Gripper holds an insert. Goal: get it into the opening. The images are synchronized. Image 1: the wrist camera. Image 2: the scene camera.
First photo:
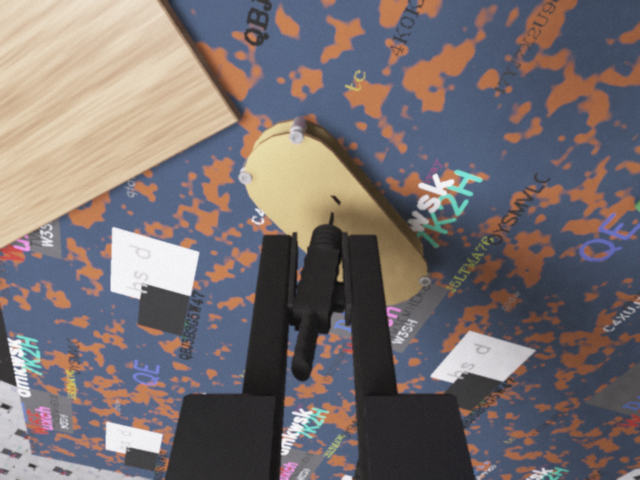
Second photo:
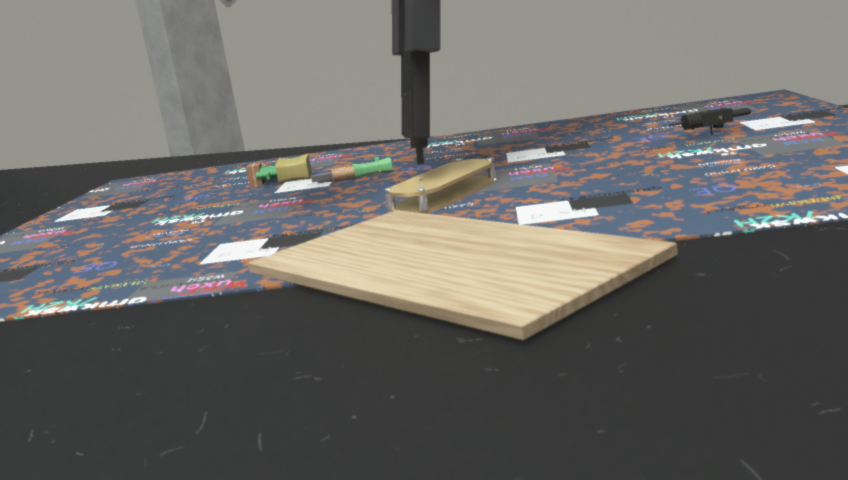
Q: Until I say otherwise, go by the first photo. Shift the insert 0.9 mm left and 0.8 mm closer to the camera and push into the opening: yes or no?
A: No. That move goes the wrong way. Tilt the insert's back end 4.7° right and 4.1° closer to the camera, pivoting on its tip. Roll it 39.9° counterclockwise, as seen from its back end. Move the insert 0.9 mm right and 0.8 mm closer to the camera. Then slide it straight in.
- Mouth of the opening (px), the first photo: (336, 199)
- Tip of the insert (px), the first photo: (332, 216)
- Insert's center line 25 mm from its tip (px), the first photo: (321, 268)
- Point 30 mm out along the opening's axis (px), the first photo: (333, 252)
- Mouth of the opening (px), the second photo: (421, 179)
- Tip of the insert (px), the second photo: (420, 164)
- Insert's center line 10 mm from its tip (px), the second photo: (419, 148)
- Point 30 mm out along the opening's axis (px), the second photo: (413, 131)
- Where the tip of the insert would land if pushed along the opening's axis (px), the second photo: (422, 179)
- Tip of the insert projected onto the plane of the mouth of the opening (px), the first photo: (333, 201)
